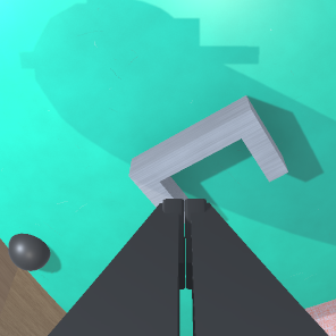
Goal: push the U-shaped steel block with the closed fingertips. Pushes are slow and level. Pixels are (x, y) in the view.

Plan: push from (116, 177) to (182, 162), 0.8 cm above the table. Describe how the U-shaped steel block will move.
It slides along with almost no turn.
